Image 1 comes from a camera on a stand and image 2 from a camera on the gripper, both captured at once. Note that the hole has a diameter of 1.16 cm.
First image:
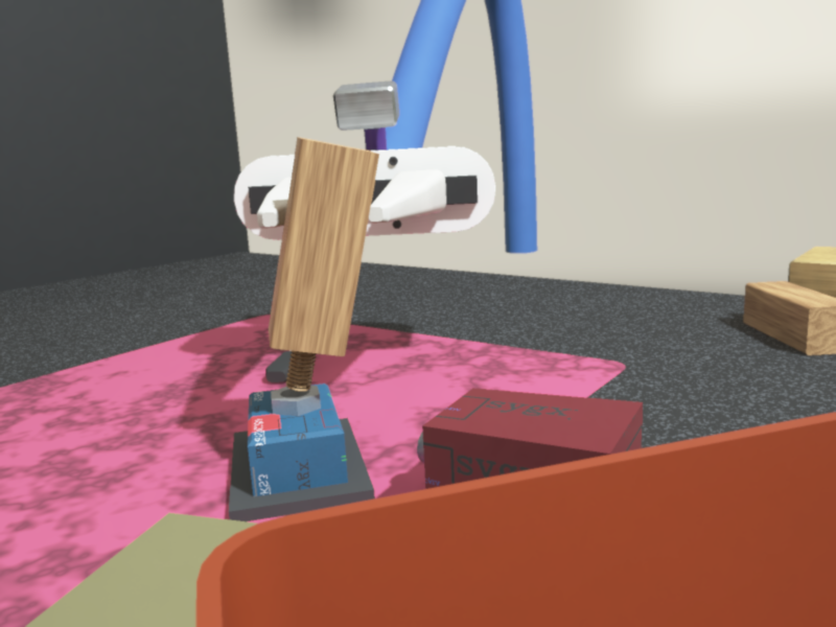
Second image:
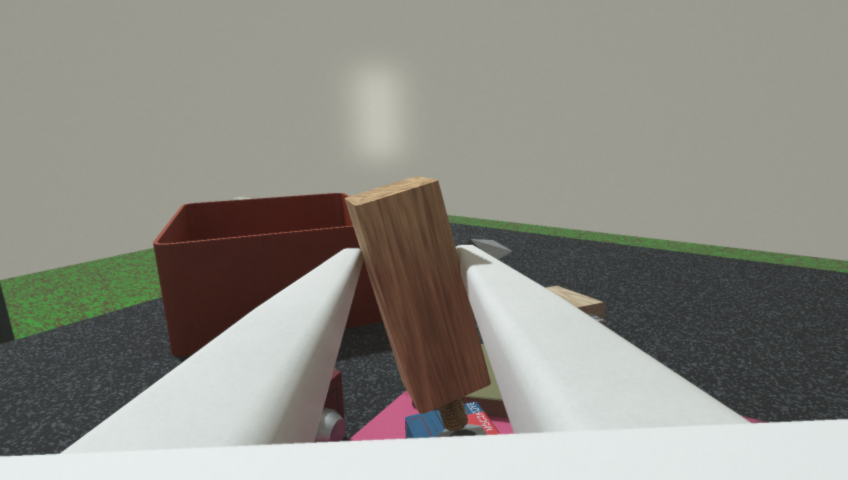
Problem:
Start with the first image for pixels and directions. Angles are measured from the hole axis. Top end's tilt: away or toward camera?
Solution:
toward
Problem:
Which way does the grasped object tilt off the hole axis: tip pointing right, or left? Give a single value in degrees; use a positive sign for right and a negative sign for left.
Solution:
-14
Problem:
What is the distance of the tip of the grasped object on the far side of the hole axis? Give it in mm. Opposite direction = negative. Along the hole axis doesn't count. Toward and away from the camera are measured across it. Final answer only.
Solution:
-5.1
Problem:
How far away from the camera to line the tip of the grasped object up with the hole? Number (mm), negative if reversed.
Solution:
5.1
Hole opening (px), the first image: [294, 392]
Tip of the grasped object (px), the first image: [298, 386]
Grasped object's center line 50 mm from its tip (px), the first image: [318, 261]
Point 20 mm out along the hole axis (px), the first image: [290, 343]
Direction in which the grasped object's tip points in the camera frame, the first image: [-0.19, 0.96, 0.22]
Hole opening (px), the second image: [464, 439]
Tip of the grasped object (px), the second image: [456, 422]
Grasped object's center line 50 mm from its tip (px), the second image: [422, 305]
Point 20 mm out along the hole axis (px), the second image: [464, 391]
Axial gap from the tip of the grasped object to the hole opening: 3.9 mm
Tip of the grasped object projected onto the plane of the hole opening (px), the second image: [456, 431]
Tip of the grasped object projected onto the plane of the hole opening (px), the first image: [299, 396]
